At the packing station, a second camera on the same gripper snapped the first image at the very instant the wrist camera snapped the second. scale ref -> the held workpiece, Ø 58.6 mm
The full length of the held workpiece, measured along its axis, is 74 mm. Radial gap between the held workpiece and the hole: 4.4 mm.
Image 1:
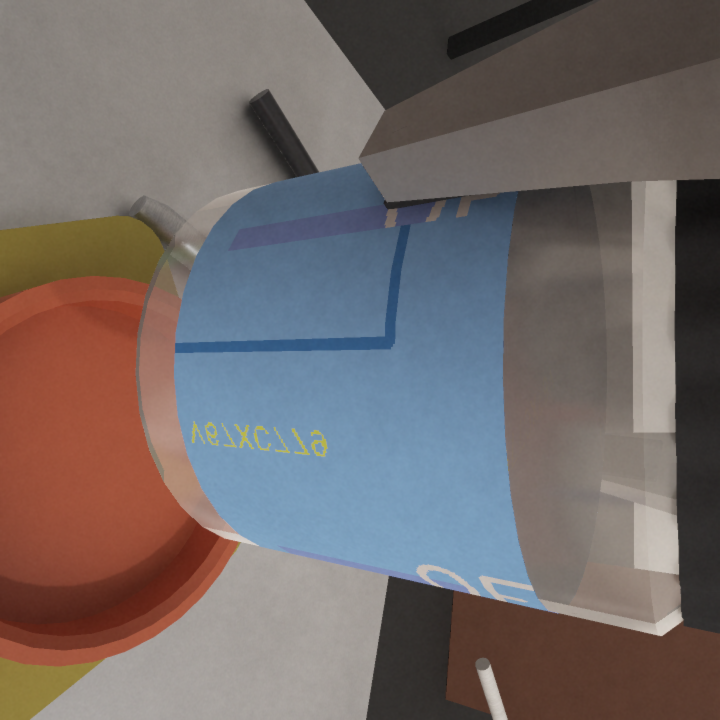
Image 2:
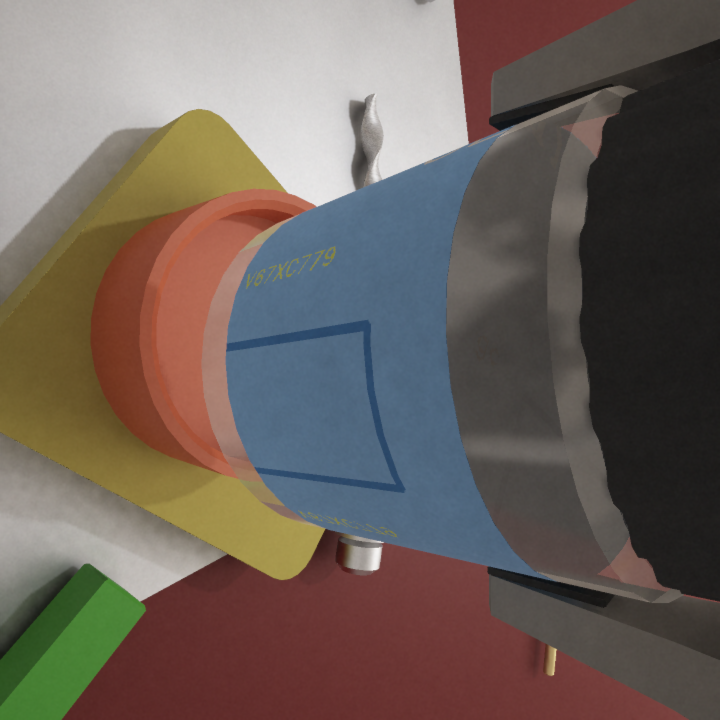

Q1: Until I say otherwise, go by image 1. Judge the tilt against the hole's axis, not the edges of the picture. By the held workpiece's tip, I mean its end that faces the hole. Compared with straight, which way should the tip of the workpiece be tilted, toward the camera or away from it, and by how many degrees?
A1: Away from the camera, 5°
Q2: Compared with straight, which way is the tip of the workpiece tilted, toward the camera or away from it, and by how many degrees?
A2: Toward the camera, 5°
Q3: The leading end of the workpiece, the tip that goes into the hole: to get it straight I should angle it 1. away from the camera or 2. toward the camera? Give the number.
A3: 1
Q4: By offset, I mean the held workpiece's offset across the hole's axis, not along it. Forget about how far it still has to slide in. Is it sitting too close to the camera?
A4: No
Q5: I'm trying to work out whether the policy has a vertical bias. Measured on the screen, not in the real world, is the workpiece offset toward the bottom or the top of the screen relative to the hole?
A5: Top
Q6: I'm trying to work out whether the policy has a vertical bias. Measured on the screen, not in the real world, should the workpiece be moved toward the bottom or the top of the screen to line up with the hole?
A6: Bottom
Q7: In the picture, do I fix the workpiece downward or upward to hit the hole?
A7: Fix it downward in the picture.
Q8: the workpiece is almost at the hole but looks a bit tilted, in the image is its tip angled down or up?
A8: its tip is angled up.
